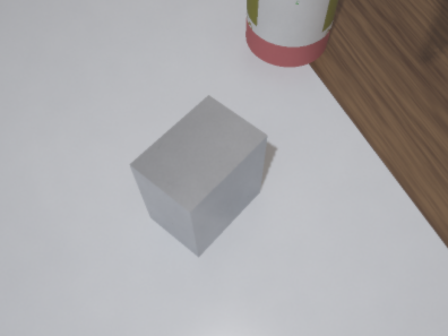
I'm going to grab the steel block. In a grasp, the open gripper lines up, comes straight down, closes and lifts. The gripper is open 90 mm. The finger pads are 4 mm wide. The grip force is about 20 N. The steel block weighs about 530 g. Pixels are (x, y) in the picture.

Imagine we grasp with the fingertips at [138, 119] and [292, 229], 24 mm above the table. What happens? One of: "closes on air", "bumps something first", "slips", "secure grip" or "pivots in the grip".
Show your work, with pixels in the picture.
Way in: clear.
The fingers overlap it by 23 mm from their tips.
Width at the pads: 31 mm
Once gripped, the pads press on it head-on.
Weight: about 530 g
Center of mass: [203, 180], 6 mm horizontally from the middle of where it's gripped
The pads can hold that.
Answer: secure grip
